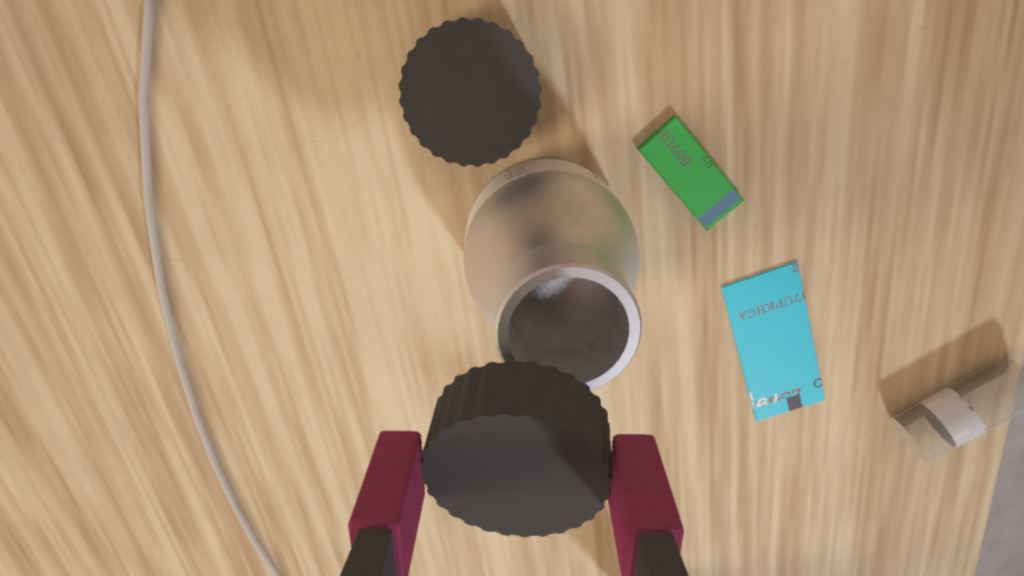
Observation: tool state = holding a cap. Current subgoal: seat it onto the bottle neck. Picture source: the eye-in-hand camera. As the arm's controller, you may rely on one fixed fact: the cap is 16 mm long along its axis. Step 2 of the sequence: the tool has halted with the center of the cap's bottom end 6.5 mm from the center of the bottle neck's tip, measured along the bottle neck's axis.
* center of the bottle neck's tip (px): (568,333)
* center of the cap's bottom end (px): (521,425)
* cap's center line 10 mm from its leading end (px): (517,459)
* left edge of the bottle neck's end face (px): (498,343)
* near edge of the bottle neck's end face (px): (561,268)
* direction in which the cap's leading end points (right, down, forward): [0.10, -0.58, 0.81]
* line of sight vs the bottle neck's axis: 28°
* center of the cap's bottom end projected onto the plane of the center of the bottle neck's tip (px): (520,409)
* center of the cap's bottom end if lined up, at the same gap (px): (572,347)
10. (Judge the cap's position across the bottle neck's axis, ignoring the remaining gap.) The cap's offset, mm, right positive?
-14 mm
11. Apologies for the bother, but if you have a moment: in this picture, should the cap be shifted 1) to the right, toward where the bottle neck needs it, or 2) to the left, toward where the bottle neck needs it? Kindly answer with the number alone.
1
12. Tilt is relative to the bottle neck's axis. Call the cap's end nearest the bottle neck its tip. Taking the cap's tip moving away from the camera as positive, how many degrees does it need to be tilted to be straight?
11°
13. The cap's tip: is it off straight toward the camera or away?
Toward, by 11°.
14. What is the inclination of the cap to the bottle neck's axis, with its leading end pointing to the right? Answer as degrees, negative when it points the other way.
9
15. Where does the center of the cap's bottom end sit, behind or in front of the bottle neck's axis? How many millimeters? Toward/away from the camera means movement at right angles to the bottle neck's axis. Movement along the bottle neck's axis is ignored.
behind, 20 mm
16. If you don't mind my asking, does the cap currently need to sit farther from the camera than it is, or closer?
closer
